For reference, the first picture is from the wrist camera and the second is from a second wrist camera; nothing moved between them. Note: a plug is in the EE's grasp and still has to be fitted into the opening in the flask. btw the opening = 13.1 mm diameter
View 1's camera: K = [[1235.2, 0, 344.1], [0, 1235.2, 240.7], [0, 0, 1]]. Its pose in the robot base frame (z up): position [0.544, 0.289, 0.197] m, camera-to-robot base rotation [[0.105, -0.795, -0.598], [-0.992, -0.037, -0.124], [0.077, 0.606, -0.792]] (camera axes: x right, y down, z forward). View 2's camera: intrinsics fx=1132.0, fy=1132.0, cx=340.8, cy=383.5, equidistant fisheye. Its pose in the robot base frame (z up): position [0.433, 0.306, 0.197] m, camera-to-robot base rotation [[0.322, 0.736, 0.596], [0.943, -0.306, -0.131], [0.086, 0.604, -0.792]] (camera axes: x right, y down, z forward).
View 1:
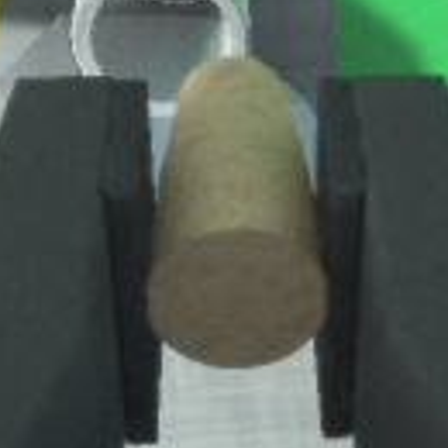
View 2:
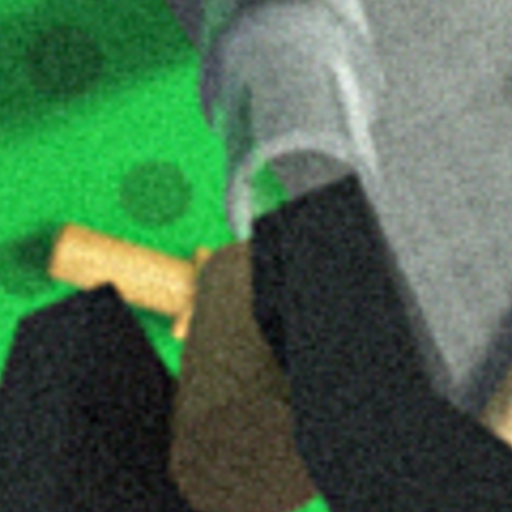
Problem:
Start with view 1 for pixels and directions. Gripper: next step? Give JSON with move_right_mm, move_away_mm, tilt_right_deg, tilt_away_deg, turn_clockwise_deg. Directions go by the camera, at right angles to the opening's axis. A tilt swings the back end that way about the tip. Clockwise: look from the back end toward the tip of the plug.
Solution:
{"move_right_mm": -6.7, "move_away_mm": 0.1, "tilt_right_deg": 0, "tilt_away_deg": 0, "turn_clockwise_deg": 0}
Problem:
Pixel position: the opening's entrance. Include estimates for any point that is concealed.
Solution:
[161, 42]
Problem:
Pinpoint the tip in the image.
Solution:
[233, 104]
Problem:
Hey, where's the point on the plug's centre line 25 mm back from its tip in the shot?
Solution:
[237, 286]
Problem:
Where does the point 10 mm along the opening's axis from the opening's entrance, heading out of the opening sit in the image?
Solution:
[156, 97]
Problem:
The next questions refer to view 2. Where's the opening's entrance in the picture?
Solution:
[303, 205]
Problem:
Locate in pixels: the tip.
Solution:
[246, 281]
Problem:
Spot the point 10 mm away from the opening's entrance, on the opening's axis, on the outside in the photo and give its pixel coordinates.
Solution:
[310, 254]
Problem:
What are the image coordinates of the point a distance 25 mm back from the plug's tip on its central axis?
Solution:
[250, 449]
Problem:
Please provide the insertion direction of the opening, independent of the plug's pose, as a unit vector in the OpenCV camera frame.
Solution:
[-0.09, -0.60, 0.79]
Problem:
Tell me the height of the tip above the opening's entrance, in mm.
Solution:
10.8 mm
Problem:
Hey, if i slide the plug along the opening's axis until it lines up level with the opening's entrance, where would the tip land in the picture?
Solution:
[244, 227]
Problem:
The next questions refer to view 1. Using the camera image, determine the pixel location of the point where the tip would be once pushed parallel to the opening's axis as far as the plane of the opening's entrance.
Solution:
[232, 45]
